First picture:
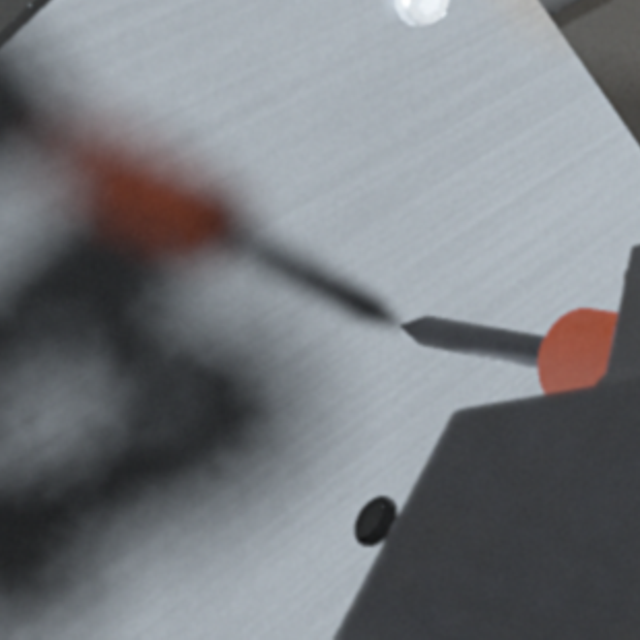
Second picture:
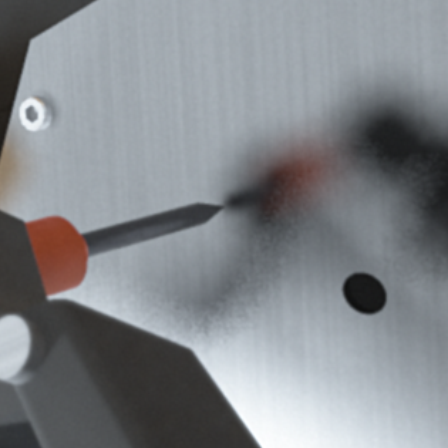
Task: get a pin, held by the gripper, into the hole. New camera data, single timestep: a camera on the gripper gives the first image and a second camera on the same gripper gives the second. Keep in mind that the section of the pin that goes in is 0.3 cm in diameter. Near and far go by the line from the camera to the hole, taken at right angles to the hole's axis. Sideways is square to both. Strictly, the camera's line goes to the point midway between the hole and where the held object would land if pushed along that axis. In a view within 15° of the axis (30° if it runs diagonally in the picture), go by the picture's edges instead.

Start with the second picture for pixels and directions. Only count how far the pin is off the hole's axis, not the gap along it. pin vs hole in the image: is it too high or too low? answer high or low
high
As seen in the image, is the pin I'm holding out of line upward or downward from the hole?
upward
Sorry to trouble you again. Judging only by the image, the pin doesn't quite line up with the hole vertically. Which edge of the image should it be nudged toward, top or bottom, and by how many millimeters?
Bottom, 16.2 mm
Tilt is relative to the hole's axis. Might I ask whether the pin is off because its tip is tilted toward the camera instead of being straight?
Yes
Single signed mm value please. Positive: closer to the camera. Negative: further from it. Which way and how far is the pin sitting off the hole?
-11.3
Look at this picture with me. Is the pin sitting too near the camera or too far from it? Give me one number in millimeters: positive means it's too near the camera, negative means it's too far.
-11.3 mm
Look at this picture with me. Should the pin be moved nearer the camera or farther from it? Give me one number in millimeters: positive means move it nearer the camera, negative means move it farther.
+11.3 mm
